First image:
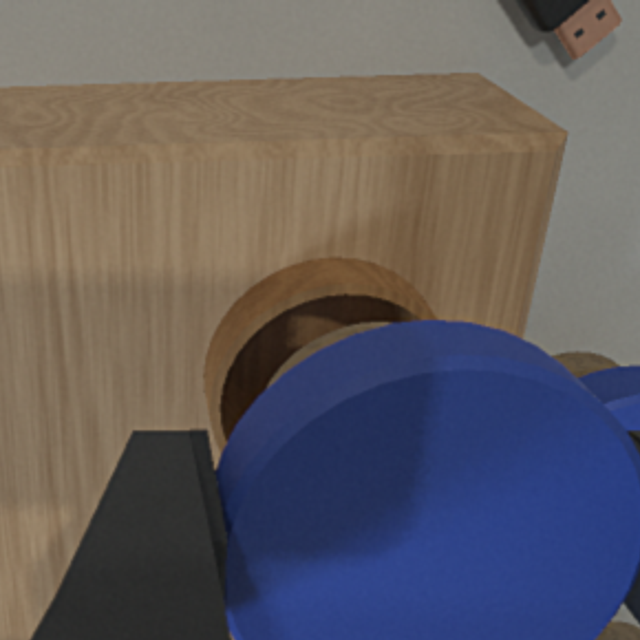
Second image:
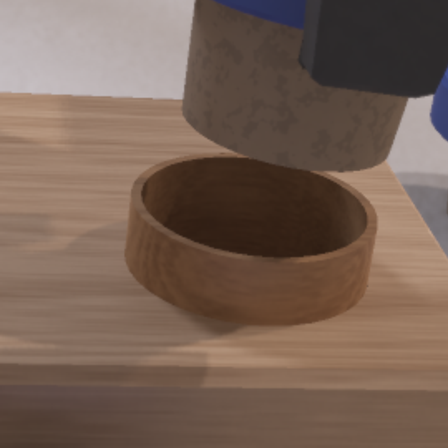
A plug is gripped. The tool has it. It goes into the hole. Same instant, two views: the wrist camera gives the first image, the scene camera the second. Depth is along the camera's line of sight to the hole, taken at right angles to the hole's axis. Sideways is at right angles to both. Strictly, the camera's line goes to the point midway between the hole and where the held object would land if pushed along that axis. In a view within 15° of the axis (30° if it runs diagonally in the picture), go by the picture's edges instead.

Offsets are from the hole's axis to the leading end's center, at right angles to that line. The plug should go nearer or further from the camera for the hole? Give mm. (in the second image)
Further, 0.7 mm.
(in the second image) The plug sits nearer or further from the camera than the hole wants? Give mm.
Nearer, 0.7 mm.
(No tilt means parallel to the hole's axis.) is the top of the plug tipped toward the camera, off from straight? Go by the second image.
no
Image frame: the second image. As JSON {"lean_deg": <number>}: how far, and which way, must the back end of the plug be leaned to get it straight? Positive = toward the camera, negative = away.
{"lean_deg": 2}
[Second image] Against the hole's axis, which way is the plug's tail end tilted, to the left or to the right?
Right
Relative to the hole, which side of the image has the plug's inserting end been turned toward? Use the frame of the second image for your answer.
Left
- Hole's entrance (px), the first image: [334, 402]
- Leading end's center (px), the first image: [365, 430]
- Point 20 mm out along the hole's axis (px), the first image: [366, 481]
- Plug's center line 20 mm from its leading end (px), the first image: [404, 508]
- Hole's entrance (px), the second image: [254, 204]
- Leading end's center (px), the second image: [285, 127]
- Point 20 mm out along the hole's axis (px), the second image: [273, 67]
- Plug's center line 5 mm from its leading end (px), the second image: [293, 92]
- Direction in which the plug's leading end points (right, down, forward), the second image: [-0.17, 0.90, 0.41]
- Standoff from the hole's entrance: 12.1 mm
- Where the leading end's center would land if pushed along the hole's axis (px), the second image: [273, 209]
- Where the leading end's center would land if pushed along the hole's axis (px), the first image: [346, 386]
